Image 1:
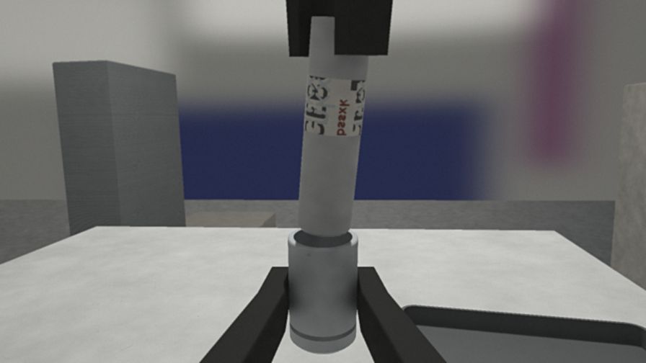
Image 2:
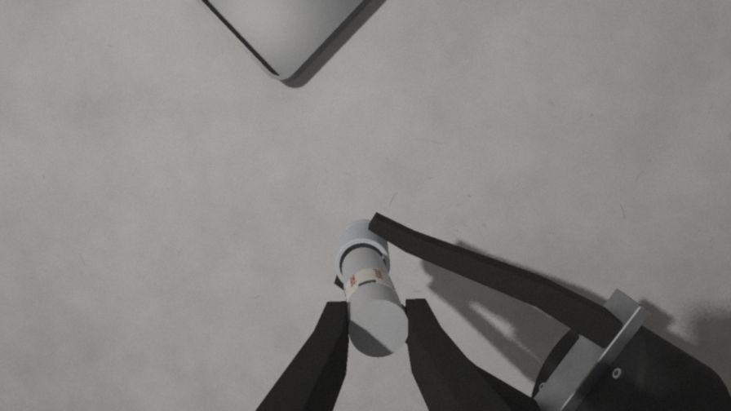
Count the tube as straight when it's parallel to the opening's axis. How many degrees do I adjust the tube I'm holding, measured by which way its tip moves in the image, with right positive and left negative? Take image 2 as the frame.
4.7°

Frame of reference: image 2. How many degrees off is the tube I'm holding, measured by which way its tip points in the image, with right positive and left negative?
-4.7°

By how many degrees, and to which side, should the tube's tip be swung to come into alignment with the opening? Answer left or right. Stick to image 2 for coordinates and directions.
4.7 degrees, right

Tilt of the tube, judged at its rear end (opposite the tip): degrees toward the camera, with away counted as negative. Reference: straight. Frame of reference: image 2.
2.8°
